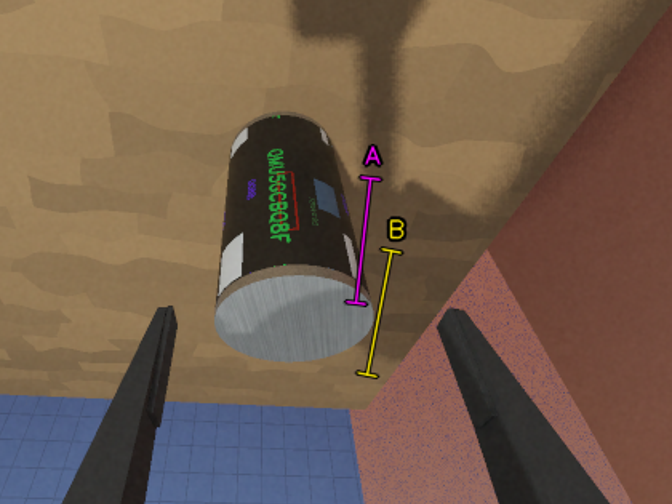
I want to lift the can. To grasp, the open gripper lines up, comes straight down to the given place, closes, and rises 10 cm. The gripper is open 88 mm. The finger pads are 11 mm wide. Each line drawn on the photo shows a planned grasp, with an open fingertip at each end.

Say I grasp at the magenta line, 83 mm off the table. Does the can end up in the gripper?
No
